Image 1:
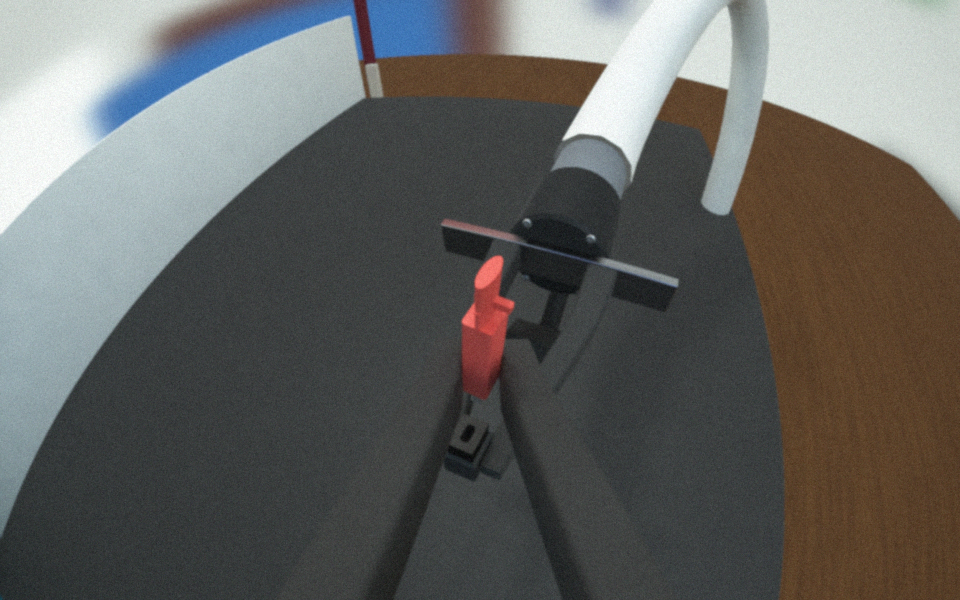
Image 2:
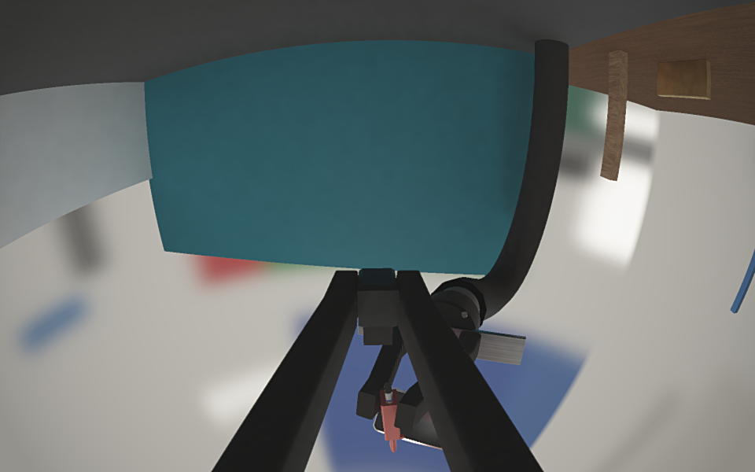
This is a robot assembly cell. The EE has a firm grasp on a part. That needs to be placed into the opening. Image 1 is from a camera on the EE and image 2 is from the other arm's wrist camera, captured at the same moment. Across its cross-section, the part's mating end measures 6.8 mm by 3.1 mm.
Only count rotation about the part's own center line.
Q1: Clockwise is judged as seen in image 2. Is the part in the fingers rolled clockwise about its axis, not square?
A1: no

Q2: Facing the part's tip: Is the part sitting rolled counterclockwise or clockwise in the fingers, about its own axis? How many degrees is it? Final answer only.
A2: counterclockwise, 25.9 degrees

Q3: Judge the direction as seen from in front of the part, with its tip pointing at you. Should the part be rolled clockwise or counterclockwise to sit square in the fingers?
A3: clockwise

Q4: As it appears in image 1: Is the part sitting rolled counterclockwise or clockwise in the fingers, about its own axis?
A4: clockwise
